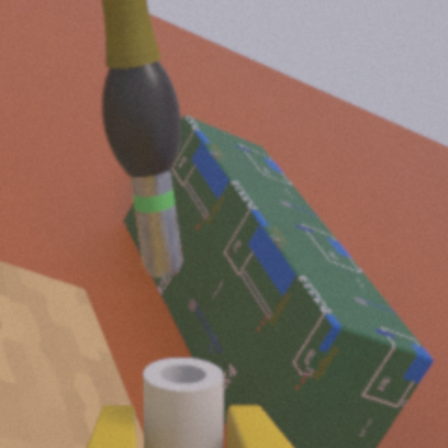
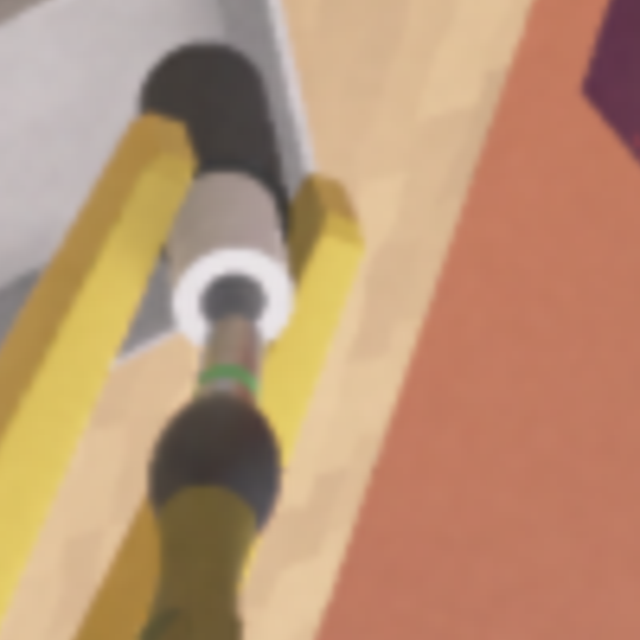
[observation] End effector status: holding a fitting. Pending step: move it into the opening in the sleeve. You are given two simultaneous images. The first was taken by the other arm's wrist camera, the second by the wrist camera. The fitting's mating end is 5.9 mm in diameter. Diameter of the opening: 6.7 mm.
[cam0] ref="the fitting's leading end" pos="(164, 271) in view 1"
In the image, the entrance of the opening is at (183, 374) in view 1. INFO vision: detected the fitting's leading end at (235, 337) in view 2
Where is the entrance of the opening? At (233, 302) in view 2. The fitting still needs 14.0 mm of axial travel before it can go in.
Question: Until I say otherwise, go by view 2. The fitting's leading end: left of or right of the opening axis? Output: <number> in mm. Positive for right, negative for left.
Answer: -0.3
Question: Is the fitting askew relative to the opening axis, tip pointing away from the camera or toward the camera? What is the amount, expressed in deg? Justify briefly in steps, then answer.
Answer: If it were straight, the fitting would be seen about 30° from end-on
It's seen about 29° from end-on
Its back end leans 30 - 29 = 1° toward the camera, so its tip points away from the camera
=> Away, 1°
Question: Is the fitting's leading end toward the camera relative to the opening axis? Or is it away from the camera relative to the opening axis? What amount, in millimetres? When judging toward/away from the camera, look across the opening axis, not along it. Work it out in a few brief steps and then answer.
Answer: View 2: tip at (235, 337), opening at (233, 302)
View 1: tip at (164, 271), opening at (183, 374)
Let g be the gap along the axis, d the offset away from view 2's camera, and s the offset to the right in view 2
s ≈ -0.3 mm
In view 2 it looks 3.2 mm out along the axis: 0.49 g + 0.87 d = 3.2
In view 1 it looks 14.2 mm out along the axis: 0.92 g - 0.32 d + 0.23 s = 14.2
Solving: g = 14.0 mm, d = -4.2 mm
=> Toward, 4.2 mm
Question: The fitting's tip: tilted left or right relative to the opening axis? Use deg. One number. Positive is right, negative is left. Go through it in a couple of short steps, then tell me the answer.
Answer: Tip at (235, 337)
30 mm back along its center line: (208, 516)
If it were straight, that would be at (263, 521)
The difference has a component of 52.8 px left
At about 12.32 px/mm, that's 52.8 / 12.32 = 4.3 mm
Its back end leans asin(4.3 / 30) = 8° that way, so its tip points right
=> 8
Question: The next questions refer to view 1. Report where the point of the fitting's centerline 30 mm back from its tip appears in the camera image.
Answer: (134, 72)
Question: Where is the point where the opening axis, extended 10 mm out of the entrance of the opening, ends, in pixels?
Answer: (183, 306)
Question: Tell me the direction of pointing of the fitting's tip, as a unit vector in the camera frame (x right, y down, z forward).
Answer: [0.15, 0.98, 0.11]
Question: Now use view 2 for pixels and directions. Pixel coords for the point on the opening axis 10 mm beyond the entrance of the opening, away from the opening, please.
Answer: (241, 354)
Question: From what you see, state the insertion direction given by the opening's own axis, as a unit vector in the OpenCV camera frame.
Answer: [0.02, -0.62, 0.79]
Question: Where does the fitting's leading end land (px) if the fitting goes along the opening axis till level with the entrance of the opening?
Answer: (223, 264)
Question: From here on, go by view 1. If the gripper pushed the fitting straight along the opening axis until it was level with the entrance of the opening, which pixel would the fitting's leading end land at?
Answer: (164, 364)
